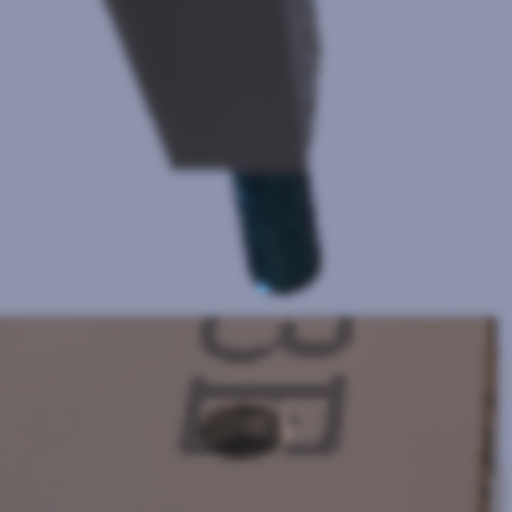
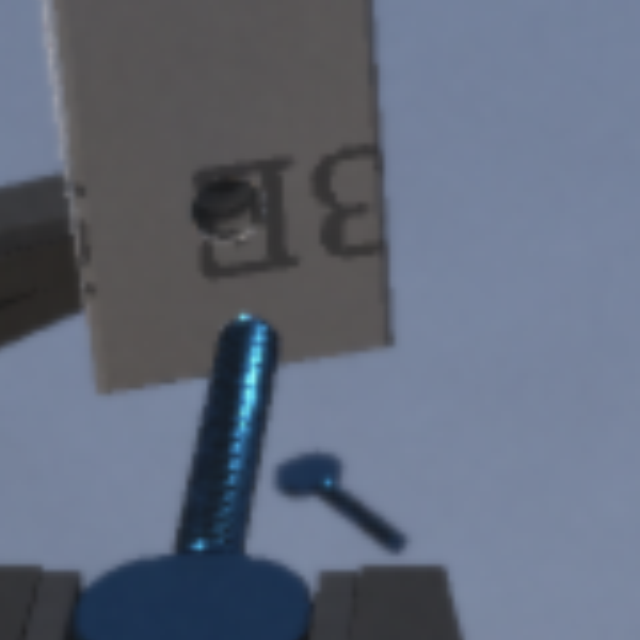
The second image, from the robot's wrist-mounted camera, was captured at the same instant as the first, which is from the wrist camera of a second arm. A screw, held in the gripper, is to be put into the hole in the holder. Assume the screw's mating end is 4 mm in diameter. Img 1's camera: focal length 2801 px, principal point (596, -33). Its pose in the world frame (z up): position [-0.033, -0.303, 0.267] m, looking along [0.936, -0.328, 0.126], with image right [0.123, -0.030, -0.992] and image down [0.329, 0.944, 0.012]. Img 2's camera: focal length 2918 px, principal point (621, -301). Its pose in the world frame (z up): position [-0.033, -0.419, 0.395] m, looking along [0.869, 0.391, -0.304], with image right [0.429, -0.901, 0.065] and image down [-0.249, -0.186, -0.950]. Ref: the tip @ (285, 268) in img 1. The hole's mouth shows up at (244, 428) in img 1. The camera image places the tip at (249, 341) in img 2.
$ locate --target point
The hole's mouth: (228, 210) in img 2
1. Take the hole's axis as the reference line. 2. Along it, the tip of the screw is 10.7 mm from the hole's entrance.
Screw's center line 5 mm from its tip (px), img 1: (275, 204)
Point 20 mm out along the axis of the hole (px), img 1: (218, 115)
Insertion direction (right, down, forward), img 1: [0.00, 0.86, 0.51]
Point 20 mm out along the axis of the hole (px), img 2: (270, 392)
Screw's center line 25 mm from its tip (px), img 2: (197, 609)
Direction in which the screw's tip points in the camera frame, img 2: [0.00, -0.37, 0.93]
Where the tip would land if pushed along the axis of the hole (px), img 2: (228, 246)
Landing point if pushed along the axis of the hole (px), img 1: (297, 431)

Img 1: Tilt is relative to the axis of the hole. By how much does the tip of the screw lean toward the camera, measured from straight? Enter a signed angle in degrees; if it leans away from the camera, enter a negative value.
-14°

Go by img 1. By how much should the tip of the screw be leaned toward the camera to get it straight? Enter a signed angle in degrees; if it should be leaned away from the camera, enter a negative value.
14°

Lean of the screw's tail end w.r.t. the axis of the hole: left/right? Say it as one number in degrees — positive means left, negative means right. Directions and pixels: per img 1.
+3

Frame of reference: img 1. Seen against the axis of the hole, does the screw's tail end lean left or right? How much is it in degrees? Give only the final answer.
Left, 3°

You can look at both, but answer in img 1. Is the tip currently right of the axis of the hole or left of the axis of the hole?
Right

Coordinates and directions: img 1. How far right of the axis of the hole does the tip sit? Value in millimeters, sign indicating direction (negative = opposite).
+2.7
